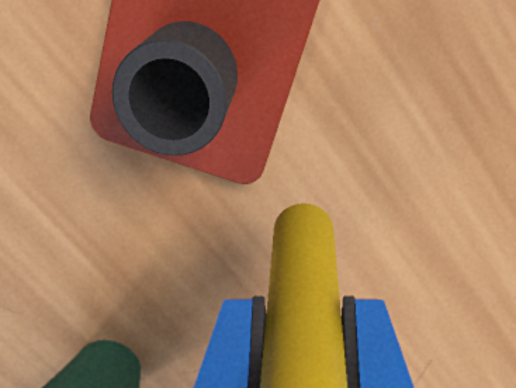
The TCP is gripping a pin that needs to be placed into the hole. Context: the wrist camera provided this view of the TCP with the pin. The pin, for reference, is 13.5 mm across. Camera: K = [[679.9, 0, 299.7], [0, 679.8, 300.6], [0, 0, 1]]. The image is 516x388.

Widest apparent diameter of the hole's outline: 85 px
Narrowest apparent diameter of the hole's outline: 77 px
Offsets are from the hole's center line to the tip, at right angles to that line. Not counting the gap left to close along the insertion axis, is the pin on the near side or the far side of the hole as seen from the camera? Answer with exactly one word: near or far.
far
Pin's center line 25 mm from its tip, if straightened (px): (303, 284)
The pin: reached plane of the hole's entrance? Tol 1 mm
Yes
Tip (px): (303, 231)
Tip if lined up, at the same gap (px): (168, 100)
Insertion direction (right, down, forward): [0.01, -0.50, 0.87]
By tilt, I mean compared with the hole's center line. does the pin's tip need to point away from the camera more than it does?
yes
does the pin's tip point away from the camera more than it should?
no
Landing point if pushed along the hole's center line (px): (303, 230)
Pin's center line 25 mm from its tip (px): (303, 288)
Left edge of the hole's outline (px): (129, 88)
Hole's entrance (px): (169, 100)
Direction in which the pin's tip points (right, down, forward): [0.00, -0.53, 0.85]
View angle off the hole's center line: 17°
